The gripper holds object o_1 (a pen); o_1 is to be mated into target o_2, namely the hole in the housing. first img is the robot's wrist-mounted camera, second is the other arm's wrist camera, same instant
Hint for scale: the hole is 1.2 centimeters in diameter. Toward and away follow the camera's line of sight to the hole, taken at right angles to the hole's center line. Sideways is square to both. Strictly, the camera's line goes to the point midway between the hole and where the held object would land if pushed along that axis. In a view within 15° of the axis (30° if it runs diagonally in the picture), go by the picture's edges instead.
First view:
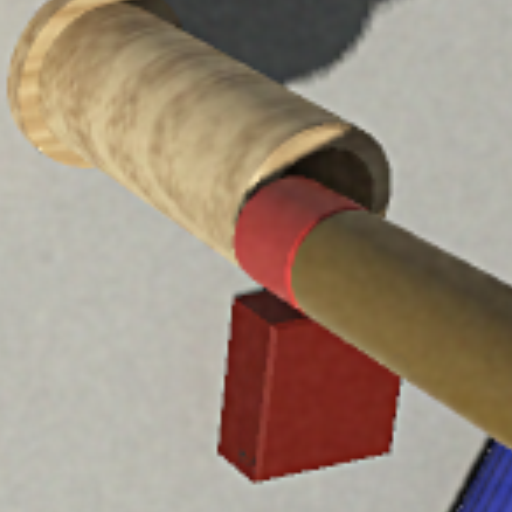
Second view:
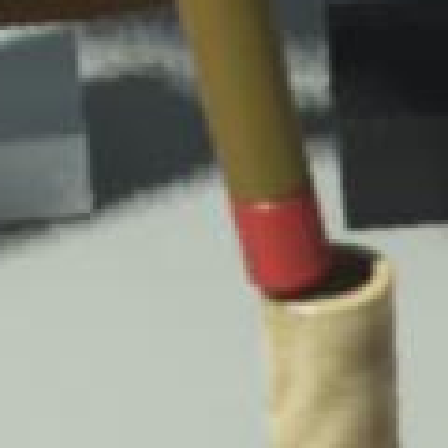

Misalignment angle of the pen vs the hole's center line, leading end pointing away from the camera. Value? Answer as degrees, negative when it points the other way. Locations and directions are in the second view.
-2
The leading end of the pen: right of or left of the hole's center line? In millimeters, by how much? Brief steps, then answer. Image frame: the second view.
Leading end at (291, 274), hole at (325, 273)
Gap along the axis ≈ 1.8 mm
Pushed straight in, it lands at (292, 287)
Its miss has a component of 33.5 px left
Scale that way ≈ 8.47 px/mm
Offset = 33.5 / 8.47 = 4.0 mm
=> 4.0 mm left
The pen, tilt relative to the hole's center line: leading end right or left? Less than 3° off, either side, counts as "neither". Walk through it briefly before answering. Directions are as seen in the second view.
Leading end at (291, 274)
30 mm back along its center line: (235, 45)
If it were straight, that would be at (276, 43)
The difference has a component of 41.3 px left
At about 9.06 px/mm, that's 41.3 / 9.06 = 4.6 mm
Its rear end leans asin(4.6 / 30) = 9° that way, so its leading end points right
=> right
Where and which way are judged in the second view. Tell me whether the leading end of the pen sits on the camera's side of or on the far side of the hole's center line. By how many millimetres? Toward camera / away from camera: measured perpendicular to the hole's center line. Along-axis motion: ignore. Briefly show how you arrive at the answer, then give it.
The second view: leading end at (291, 274), hole at (325, 273)
The first view: leading end at (280, 229), hole at (316, 210)
Let g be the gap along the axis, d the offset away from the second view's camera, and s the offset to the right in the second view
s ≈ -4.0 mm
In the second view it looks 0.1 mm out along the axis: 0.86 g + 0.51 d = 0.1
In the first view it looks 3.0 mm across the axis (down is positive): -1.0 d - 0.05 s = 3.0
Solving: g = 1.8 mm, d = -2.8 mm
=> 2.8 mm to the camera's side
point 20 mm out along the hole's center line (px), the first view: (446, 291)
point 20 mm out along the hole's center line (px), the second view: (316, 124)
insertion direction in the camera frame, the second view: [-0.01, 0.90, 0.44]
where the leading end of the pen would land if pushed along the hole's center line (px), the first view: (270, 222)
